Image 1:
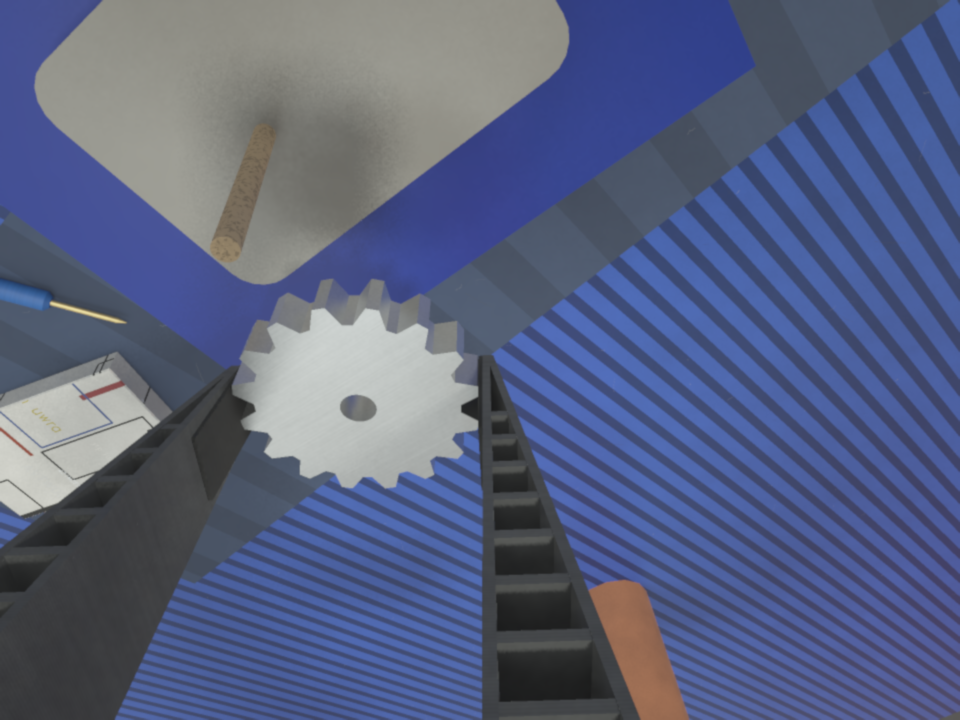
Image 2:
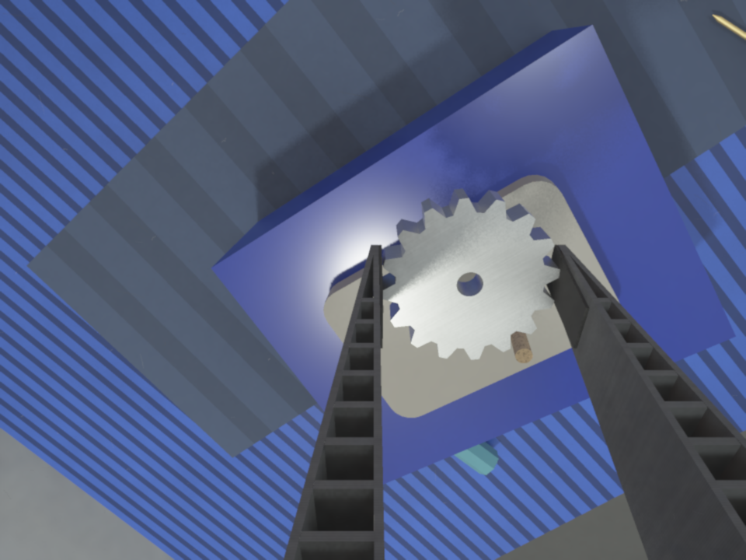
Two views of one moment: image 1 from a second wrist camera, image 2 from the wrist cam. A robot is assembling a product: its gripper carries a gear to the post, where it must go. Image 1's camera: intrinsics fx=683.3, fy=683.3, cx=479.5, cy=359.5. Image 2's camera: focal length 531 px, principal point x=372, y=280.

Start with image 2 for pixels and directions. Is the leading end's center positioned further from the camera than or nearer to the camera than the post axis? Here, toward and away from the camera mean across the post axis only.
nearer

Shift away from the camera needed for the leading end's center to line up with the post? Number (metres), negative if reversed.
0.038

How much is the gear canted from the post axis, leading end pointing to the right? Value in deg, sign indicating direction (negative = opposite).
-6

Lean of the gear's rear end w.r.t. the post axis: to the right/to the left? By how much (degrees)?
right, 6°

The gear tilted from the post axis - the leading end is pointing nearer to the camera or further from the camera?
nearer

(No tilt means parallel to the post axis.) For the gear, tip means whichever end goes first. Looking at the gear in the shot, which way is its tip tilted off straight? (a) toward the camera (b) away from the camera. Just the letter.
a
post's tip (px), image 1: x=225, y=249
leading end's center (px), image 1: x=364, y=376
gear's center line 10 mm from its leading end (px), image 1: x=358, y=407
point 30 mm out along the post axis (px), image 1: x=193, y=342
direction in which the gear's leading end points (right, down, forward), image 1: [-0.01, -0.63, 0.78]
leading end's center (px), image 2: x=464, y=270
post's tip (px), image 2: x=524, y=356
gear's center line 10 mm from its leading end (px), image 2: x=469, y=283
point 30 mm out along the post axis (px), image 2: x=540, y=411
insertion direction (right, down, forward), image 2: [0.10, -0.40, 0.91]
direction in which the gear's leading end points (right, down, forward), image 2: [0.00, -0.41, 0.91]
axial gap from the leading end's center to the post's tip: 0.005 m
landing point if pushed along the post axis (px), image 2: x=463, y=264
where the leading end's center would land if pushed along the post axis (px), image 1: x=364, y=363
